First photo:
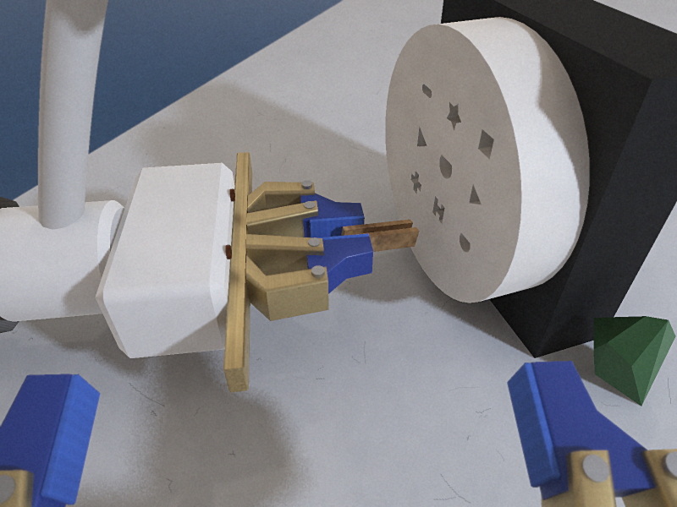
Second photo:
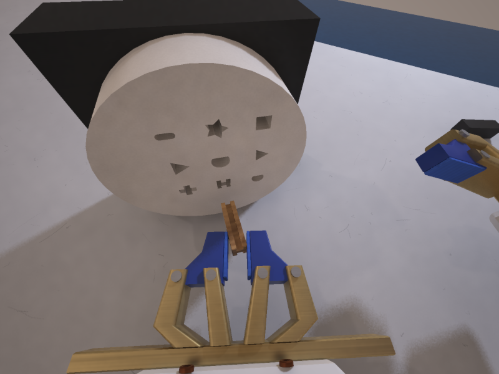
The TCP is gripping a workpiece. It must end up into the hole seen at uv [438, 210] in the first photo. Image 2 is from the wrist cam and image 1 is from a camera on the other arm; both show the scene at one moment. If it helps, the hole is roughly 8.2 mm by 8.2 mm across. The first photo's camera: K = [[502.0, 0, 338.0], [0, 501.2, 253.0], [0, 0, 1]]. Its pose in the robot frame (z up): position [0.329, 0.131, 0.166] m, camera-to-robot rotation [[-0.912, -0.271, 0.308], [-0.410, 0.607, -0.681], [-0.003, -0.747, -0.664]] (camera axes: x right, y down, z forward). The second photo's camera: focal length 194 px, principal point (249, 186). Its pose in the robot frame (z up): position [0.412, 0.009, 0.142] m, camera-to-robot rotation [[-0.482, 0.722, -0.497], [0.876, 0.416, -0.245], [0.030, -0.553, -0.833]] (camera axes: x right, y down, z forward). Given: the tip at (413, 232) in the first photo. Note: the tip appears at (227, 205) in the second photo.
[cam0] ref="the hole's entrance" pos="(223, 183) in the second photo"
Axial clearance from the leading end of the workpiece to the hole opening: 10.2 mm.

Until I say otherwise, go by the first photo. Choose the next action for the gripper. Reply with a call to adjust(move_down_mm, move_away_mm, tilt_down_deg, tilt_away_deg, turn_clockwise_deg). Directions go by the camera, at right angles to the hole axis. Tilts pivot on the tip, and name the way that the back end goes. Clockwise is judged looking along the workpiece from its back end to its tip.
adjust(-6.8, -6.1, 5, 7, 0)

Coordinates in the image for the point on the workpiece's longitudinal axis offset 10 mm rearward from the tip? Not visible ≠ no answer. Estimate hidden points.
(391, 235)

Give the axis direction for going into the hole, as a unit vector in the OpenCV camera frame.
[0.95, -0.21, 0.24]

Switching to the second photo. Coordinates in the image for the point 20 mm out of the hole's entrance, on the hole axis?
(230, 212)

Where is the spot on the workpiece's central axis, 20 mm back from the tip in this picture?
(235, 233)

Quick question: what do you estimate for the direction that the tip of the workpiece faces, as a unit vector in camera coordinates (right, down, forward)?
[-0.28, -0.71, 0.64]

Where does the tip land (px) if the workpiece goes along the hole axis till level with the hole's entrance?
(225, 191)

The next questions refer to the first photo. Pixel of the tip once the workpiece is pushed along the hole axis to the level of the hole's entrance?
(435, 227)

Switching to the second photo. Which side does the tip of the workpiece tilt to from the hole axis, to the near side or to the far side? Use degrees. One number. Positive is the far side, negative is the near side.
+9
